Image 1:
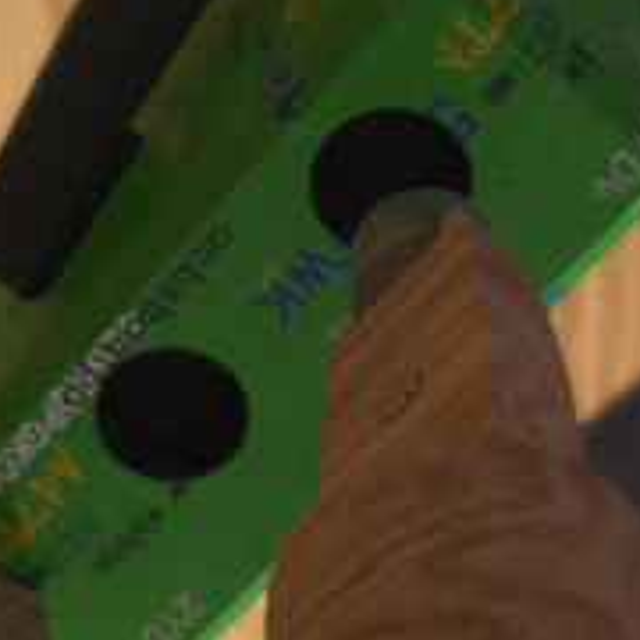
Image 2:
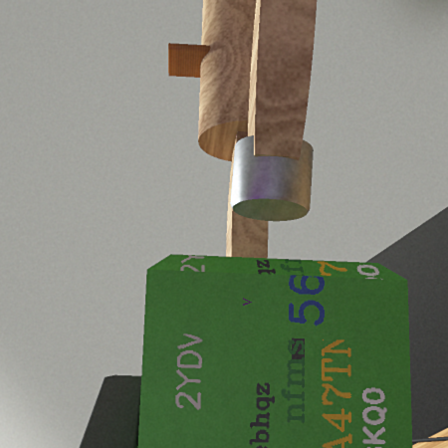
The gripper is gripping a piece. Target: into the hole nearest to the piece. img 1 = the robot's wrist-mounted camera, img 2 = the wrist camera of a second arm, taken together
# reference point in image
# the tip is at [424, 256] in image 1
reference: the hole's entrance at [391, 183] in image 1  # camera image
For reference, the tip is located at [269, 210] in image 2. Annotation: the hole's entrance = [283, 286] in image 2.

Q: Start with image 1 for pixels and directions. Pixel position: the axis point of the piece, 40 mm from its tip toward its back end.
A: [459, 541]
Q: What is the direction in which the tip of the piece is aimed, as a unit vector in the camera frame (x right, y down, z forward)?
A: [-0.01, -0.47, 0.89]
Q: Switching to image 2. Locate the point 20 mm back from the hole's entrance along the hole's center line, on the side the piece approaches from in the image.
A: [284, 143]
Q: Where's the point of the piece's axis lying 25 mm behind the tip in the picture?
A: [281, 36]
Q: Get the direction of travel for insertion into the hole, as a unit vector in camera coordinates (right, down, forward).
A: [-0.03, 0.98, -0.20]
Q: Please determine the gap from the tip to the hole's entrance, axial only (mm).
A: 10 mm
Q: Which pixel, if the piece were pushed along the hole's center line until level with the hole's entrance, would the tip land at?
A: [268, 285]
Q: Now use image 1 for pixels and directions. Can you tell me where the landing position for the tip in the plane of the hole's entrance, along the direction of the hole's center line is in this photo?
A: [417, 193]
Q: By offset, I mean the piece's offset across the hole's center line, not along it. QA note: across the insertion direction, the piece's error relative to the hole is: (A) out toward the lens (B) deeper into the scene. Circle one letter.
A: B
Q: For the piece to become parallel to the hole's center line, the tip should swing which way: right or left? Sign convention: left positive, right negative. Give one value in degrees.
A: 0.1
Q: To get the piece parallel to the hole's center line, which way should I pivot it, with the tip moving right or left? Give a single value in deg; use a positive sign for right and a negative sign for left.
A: -0.1
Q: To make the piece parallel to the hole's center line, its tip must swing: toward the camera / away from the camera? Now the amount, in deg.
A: toward, 3.6°
